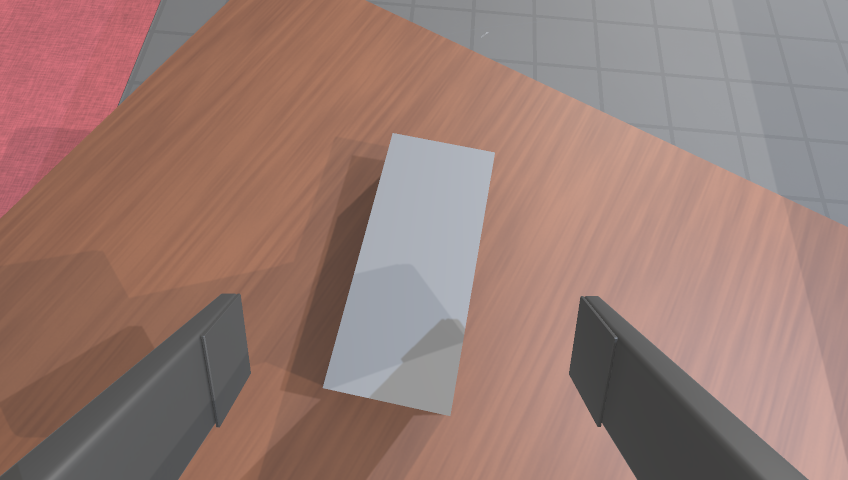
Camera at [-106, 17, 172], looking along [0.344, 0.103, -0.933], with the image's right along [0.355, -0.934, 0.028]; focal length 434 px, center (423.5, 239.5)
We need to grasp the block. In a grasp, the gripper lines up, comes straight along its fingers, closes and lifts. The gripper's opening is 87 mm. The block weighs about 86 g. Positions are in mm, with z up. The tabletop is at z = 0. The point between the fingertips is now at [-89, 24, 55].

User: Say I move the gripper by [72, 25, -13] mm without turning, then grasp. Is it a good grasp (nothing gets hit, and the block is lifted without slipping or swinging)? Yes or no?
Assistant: No

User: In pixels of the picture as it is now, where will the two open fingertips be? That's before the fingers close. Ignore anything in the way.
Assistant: [297, 123] and [541, 127]

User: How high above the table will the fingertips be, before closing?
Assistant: 42 mm

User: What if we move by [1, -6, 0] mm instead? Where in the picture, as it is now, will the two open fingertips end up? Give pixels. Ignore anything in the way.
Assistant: [270, 339] and [598, 340]

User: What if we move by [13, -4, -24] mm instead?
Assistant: [303, 314] and [568, 315]

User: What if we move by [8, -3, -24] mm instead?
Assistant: [291, 326] and [561, 328]

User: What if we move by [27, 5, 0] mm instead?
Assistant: [278, 238] and [580, 242]

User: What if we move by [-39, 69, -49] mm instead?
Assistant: [67, 387] and [314, 388]

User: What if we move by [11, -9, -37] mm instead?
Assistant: [320, 331] and [567, 332]

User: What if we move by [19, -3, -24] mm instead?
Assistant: [308, 294] and [570, 296]

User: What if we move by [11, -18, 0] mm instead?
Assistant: [326, 321] and [648, 323]
